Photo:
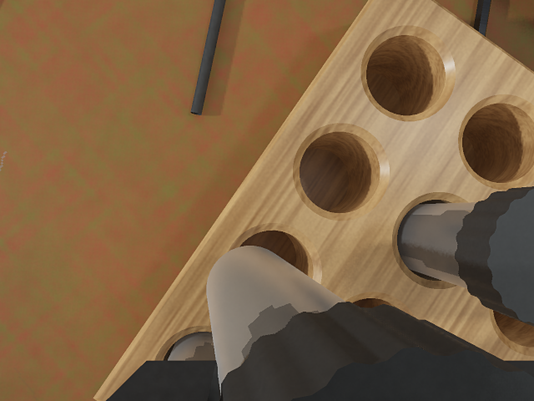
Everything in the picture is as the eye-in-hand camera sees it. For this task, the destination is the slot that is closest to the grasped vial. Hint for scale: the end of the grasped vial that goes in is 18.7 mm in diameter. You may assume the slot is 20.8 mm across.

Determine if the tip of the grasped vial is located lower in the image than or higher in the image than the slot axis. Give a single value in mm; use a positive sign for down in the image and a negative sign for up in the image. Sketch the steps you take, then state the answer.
Tip at [249, 287], slot at [272, 272]
Gap along the axis ≈ 14.1 mm
Pushed straight in, it lands at [247, 279]
Its miss has a component of 6.4 px down in the image
Scale that way ≈ 4.06 px/mm
Offset = 6.4 / 4.06 = 1.6 mm
So: 1.6
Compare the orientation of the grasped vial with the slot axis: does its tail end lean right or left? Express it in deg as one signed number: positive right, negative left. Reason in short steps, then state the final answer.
Tip at [249, 287]
50 mm back along its center line: [292, 357]
If it were straight, that would be at [259, 348]
The difference has a component of 33.3 px right
At about 8.12 px/mm, that's 33.3 / 8.12 = 4.1 mm
Its tail end leans asin(4.1 / 50) = 5° that way, so its tip points left
So: 5
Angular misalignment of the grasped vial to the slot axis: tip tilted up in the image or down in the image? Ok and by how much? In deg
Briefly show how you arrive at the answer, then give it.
Tip at [249, 287]
50 mm back along its center line: [292, 357]
If it were straight, that would be at [259, 348]
The difference has a component of 9.8 px down in the image
At about 8.2 px/mm, that's 9.8 / 8.2 = 1.2 mm
Its tail end leans asin(1.2 / 50) = 1° that way, so its tip points up in the image
So: up, 1°
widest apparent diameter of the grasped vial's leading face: 77 px
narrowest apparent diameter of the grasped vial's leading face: 75 px
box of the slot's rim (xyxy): [230, 230, 314, 314]
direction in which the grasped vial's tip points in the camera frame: [-0.14, 0.00, 0.99]
